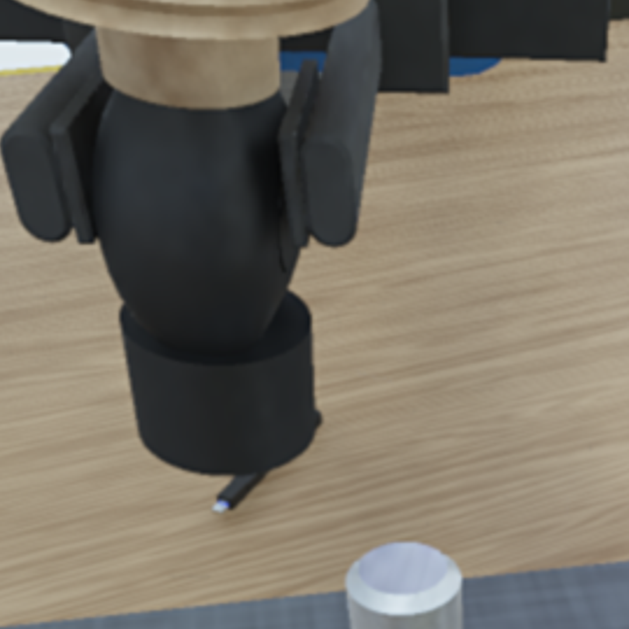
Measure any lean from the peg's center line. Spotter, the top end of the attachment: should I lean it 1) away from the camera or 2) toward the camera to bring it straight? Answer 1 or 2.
1
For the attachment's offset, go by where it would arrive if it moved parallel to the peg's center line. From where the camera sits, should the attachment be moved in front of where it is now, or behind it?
in front
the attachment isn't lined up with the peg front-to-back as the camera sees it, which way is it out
back, away from the camera
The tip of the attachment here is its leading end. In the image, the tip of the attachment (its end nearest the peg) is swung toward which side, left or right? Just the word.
left
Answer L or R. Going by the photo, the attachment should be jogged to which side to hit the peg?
R
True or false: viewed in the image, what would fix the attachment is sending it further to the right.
True
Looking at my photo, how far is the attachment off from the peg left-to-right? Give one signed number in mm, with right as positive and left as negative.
-23 mm
